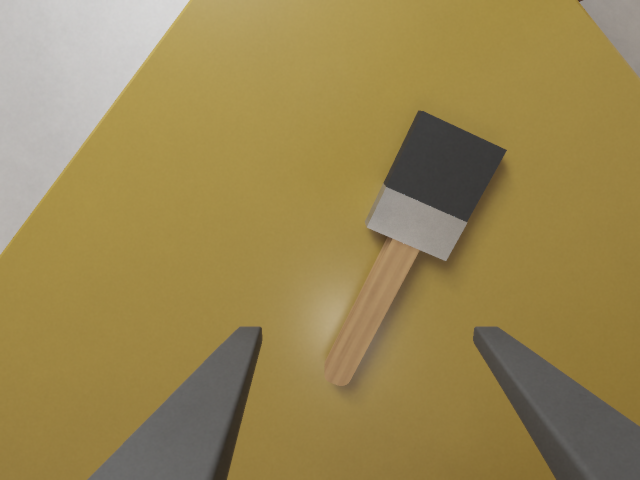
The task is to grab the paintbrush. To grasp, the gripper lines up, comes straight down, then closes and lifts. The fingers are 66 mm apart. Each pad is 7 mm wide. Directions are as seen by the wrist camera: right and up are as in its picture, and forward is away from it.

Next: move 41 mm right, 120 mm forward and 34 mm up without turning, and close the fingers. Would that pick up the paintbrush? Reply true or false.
true

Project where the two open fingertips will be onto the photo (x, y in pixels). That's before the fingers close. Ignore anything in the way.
(358, 233) and (469, 232)

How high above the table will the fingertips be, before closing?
8 mm

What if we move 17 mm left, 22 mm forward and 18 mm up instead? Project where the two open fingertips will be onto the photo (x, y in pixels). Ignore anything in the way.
(224, 271) and (405, 271)

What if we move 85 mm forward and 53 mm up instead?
(284, 194) and (413, 193)
